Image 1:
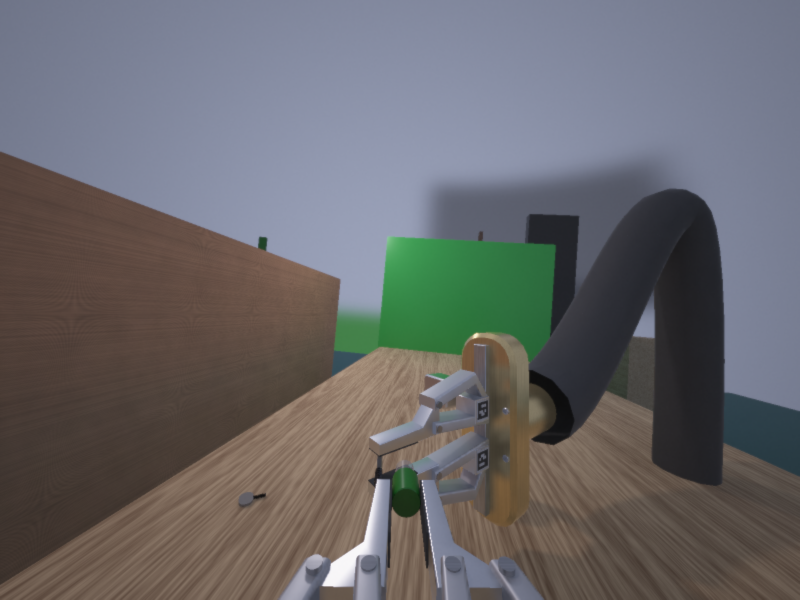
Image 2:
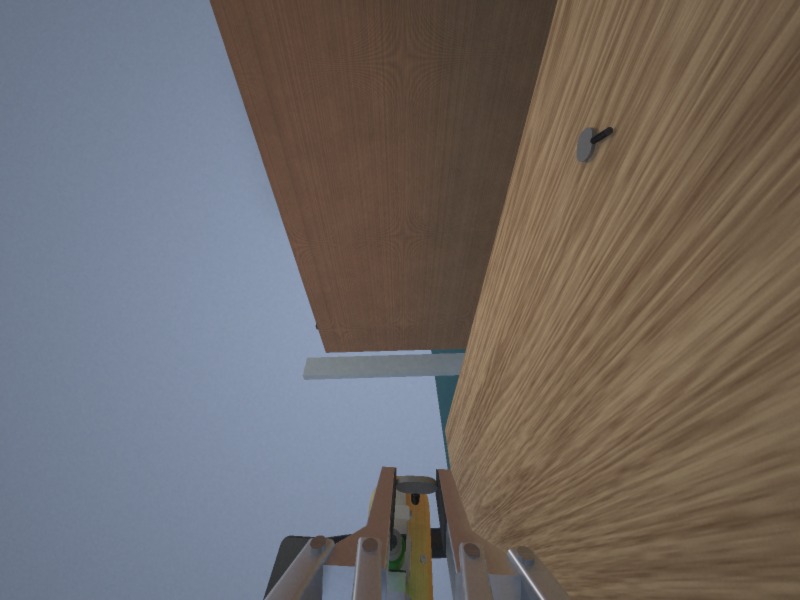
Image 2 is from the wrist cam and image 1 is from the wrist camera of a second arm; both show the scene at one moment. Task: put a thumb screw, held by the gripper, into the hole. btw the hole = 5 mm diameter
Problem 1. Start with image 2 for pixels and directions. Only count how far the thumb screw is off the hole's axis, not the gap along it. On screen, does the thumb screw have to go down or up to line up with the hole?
Down
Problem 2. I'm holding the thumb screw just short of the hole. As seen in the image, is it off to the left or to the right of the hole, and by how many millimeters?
To the right, 11 mm
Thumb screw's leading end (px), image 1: (377, 483)
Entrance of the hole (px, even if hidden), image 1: (404, 469)
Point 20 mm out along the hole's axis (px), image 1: (403, 449)
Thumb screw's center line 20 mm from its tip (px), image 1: (380, 461)
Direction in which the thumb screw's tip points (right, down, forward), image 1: [0.01, -0.05, -1.00]
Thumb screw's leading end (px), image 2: (415, 500)
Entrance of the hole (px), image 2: (391, 541)
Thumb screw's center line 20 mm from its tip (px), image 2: (416, 482)
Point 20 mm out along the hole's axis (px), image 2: (390, 526)
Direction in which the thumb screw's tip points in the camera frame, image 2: [0.00, 0.81, 0.58]
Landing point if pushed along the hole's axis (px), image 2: (414, 504)
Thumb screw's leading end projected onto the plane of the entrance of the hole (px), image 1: (376, 489)
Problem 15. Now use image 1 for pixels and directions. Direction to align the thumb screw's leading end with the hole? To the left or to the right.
Right
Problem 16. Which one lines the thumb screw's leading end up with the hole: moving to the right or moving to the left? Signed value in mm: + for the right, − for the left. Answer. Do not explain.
14
